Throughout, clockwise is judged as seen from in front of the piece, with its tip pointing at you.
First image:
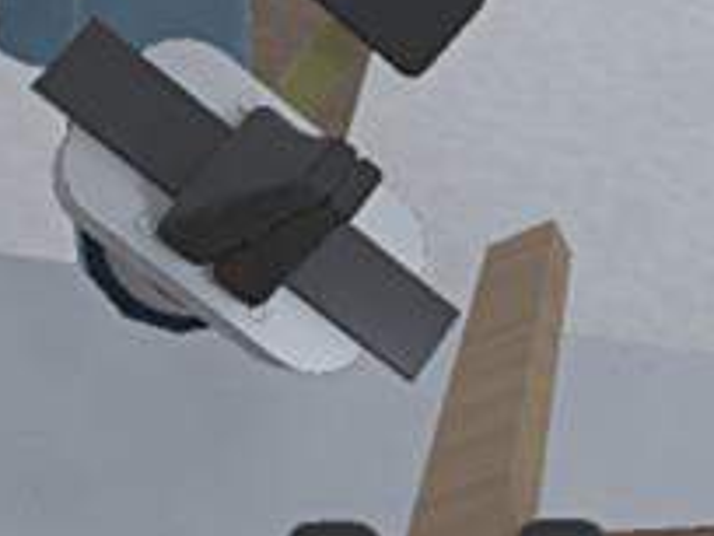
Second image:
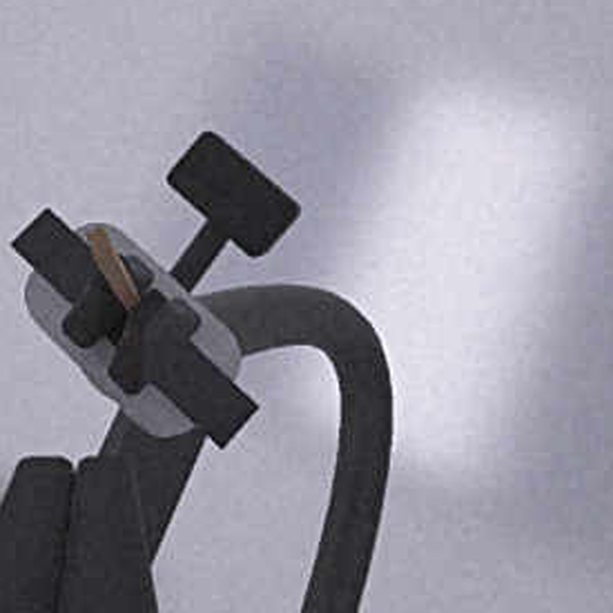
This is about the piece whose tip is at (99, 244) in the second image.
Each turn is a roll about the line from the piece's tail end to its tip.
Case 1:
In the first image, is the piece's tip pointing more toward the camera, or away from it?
Away

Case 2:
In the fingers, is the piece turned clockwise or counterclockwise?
Clockwise
